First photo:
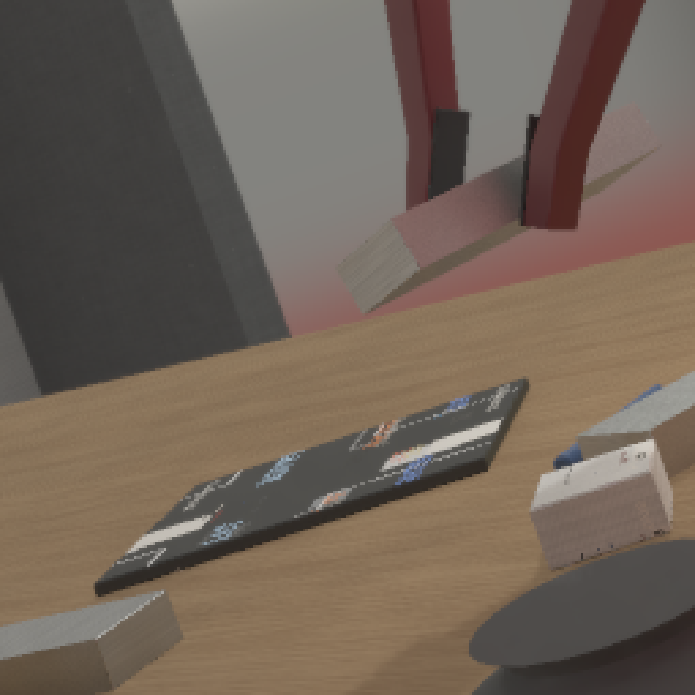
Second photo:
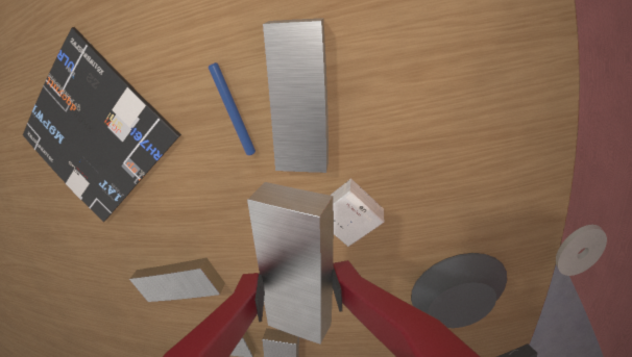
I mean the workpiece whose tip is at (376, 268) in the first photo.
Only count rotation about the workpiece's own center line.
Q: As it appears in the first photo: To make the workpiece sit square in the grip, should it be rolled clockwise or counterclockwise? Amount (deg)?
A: 31 degrees clockwise
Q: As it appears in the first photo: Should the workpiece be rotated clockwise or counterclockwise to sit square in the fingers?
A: Clockwise
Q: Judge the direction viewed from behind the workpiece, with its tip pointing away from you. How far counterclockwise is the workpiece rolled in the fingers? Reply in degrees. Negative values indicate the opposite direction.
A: -31
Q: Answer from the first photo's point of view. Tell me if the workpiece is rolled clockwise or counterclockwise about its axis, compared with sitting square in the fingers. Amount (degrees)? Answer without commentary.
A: 31 degrees counterclockwise
